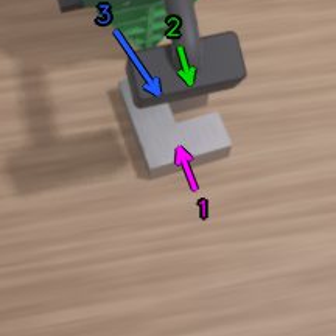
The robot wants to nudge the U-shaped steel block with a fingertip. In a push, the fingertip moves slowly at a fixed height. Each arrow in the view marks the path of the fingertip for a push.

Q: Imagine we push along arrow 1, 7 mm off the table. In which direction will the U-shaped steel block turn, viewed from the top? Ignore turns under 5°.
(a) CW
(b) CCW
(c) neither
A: c
